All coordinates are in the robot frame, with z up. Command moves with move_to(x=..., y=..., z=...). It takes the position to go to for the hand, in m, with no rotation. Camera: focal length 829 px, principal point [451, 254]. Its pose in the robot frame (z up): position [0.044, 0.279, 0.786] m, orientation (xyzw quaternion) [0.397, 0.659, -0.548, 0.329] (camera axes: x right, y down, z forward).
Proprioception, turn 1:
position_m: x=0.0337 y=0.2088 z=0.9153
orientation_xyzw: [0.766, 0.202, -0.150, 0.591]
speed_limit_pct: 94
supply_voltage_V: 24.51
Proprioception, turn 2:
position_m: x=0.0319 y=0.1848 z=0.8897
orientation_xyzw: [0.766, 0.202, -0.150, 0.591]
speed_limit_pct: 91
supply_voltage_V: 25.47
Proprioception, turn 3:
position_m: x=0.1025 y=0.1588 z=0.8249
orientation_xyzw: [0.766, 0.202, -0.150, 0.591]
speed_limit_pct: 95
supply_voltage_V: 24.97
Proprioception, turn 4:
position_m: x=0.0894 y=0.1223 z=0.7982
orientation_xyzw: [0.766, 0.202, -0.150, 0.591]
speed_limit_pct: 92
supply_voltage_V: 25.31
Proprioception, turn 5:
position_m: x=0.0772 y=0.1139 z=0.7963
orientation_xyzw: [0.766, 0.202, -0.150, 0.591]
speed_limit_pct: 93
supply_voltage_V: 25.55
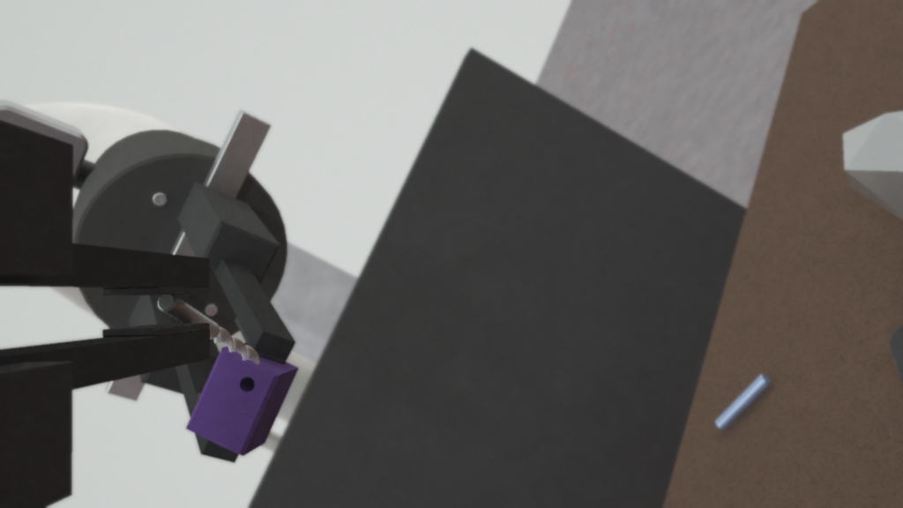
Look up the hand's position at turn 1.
x=0.0337 y=0.2088 z=0.9153
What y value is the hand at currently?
0.1139 m
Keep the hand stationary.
move_to(x=0.0772, y=0.1139, z=0.7963)
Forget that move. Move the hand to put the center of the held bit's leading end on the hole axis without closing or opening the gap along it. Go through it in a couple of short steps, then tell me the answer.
Now at x=0.0772 y=0.1139 z=0.7963
Move by x=0.0081 y=-0.0001 z=0.0004
x: 0.0772 + 0.0081 = 0.0853
y: 0.1139 - 0.0001 = 0.1138
z: 0.7963 + 0.0004 = 0.7967
So: move_to(x=0.0853, y=0.1138, z=0.7967)
